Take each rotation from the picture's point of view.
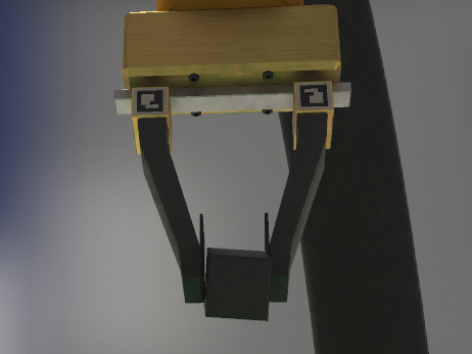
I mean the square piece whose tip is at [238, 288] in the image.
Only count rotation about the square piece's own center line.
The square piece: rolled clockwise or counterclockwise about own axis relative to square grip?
clockwise
